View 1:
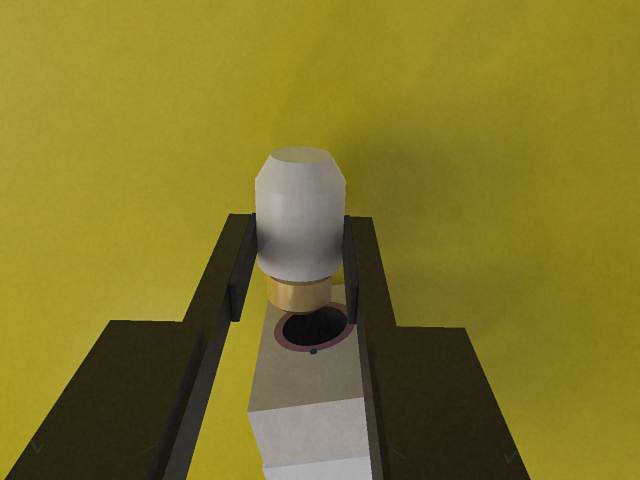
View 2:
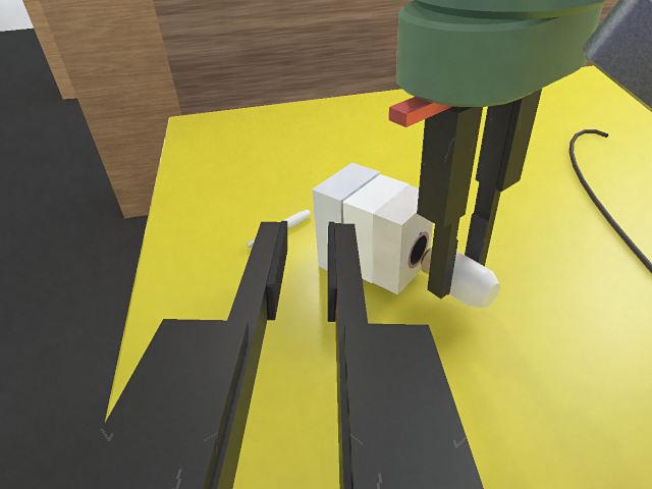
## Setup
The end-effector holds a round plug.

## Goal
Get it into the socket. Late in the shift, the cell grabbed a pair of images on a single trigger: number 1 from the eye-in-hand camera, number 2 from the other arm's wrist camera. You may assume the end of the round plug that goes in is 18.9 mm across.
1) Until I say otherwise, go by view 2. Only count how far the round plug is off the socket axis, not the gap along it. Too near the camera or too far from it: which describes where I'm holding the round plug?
Too far from it.
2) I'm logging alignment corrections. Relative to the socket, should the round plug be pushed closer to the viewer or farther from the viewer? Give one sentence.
It should be pushed closer to the viewer.
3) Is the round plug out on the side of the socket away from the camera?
Yes
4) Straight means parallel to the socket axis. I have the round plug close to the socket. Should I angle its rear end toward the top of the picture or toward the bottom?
Top
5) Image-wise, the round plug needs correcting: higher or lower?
Higher
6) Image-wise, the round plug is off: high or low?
Low
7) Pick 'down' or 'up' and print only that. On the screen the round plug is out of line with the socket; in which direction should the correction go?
up
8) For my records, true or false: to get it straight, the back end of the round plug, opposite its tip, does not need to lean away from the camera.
False
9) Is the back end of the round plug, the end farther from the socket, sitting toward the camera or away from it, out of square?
Toward the camera
